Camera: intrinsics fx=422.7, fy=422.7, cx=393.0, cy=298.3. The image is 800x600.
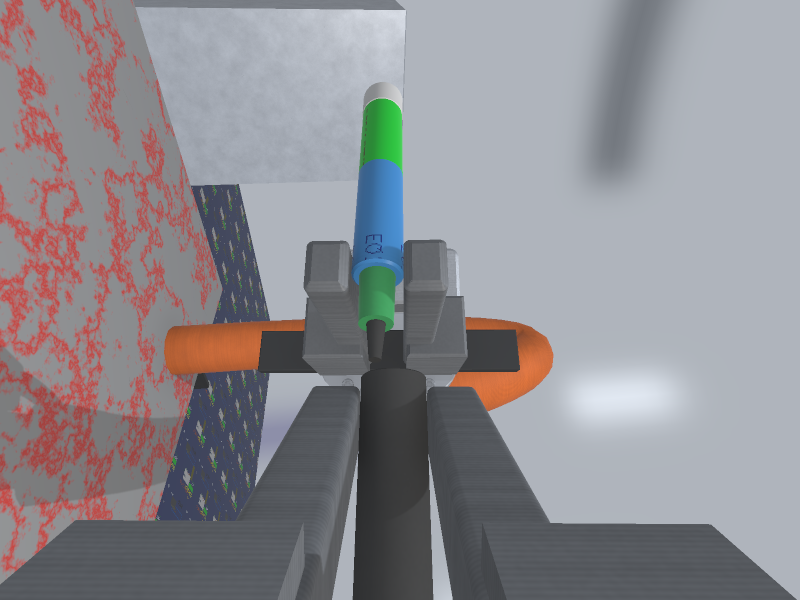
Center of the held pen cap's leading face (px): (393, 377)
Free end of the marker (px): (374, 359)
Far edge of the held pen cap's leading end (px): (392, 386)
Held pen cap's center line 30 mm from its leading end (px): (393, 538)
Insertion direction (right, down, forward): [0.00, -0.83, 0.56]
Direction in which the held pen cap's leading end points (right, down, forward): [0.00, -0.89, 0.46]
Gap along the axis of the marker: 3.4 mm
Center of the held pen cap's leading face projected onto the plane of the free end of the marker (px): (393, 362)
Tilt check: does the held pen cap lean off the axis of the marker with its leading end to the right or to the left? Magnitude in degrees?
0°
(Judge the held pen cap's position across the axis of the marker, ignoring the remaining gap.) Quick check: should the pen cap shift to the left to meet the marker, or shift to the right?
It should shift to the left.
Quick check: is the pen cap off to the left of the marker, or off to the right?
It's off to the right.
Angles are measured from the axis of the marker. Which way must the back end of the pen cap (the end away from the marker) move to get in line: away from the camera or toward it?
Toward it
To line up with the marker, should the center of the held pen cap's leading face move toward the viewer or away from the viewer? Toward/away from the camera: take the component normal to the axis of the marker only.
Toward
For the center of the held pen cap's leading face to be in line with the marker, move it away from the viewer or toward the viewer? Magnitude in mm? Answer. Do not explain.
Toward, 1.3 mm
